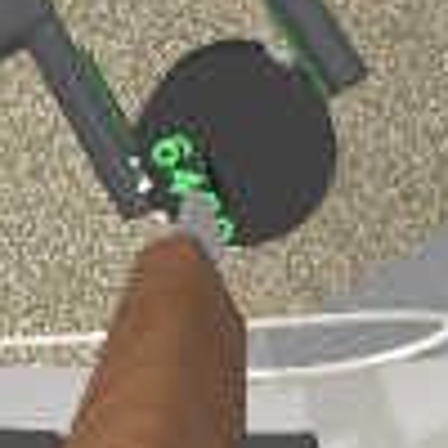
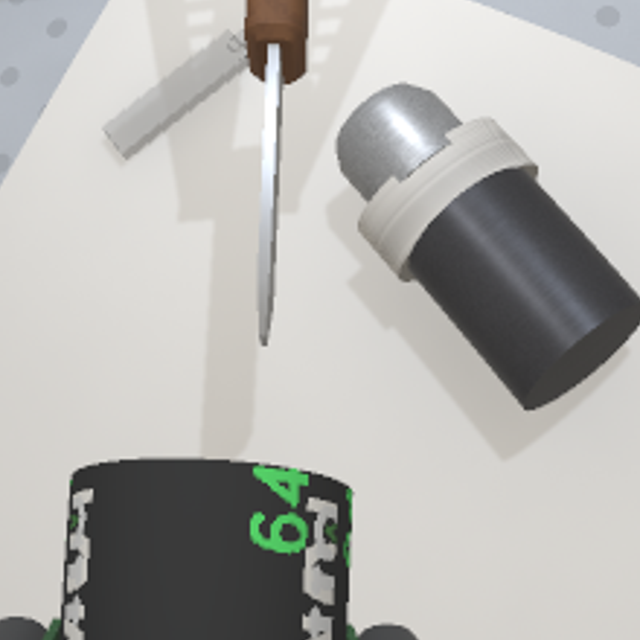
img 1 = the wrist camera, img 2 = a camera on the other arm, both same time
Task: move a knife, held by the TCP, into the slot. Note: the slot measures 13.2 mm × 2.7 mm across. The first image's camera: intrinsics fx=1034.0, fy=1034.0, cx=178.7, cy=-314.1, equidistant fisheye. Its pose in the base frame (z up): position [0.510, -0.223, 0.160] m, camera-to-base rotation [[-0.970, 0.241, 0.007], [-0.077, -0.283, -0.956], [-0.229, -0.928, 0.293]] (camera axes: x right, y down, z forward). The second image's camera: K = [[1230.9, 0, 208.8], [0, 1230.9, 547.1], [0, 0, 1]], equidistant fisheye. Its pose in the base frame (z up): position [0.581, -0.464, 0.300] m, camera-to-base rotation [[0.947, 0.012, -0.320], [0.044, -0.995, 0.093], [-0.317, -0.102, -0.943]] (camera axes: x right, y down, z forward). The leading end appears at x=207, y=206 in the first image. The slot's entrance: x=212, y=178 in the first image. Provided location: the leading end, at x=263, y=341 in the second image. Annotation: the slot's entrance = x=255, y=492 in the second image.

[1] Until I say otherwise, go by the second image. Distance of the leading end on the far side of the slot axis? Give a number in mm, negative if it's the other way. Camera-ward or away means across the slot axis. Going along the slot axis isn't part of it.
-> 0.0
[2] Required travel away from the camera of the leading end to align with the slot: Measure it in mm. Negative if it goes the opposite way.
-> 0.0
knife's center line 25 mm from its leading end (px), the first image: x=201, y=243
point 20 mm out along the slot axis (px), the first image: x=209, y=201
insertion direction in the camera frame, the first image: [0.07, 0.25, 0.97]
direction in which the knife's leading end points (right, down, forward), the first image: [0.07, 0.25, 0.97]
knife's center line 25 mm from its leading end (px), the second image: x=270, y=194
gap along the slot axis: 24.0 mm
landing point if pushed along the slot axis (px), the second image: x=255, y=492
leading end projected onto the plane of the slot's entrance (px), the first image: x=212, y=178
